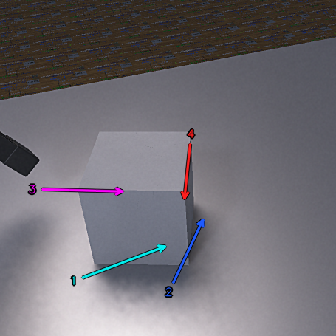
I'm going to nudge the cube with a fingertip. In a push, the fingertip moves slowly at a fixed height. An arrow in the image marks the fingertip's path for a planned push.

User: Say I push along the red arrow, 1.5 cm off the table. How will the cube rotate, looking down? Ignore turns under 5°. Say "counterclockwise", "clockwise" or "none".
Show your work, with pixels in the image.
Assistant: The push goes from [190, 144] to [184, 198].
In the image, it goes mostly down.
The center of mass is at [143, 197]. Projected to the push's height, it's at [144, 212].
The push's line passes right of the center of mass.
Pushing down, right of the center of mass, turns it clockwise.
Answer: clockwise
